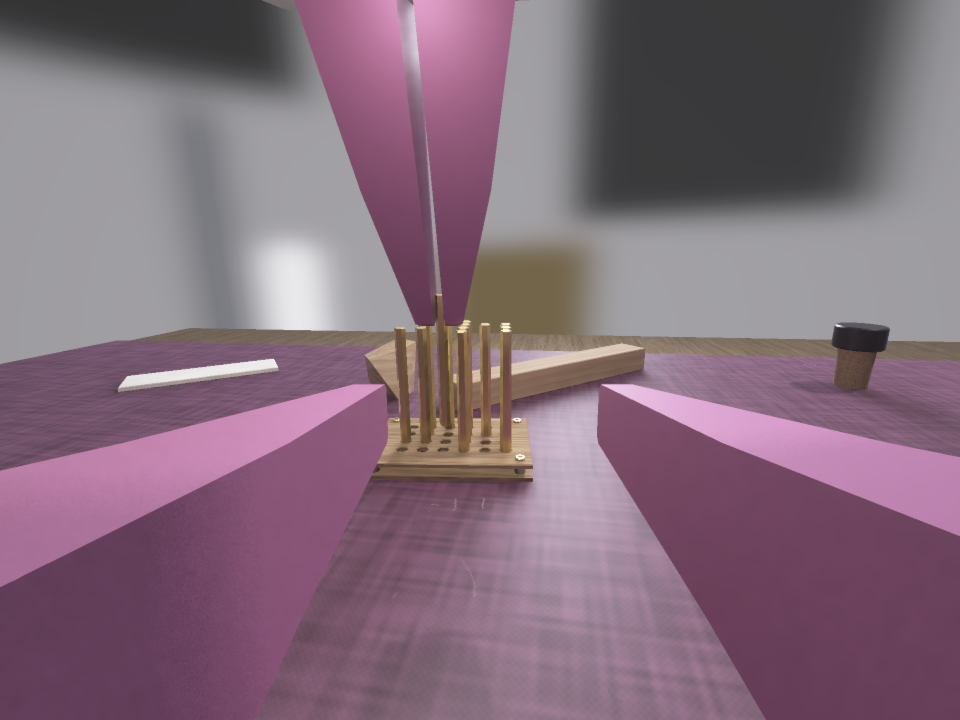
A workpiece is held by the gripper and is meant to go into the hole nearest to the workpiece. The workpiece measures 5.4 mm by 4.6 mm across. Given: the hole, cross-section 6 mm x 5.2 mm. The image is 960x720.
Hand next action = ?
It's lined up and straight, so guide it straight in.

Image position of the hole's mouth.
(445, 441)

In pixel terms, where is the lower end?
(445, 424)

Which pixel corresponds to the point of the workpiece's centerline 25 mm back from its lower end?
(443, 376)

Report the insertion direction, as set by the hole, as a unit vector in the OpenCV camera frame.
[0.01, 0.97, 0.24]

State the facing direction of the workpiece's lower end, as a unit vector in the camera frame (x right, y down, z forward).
[0.01, 0.97, 0.24]

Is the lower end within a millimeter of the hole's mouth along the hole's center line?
No

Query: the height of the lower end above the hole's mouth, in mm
9

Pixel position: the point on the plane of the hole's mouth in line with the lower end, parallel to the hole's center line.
(445, 441)
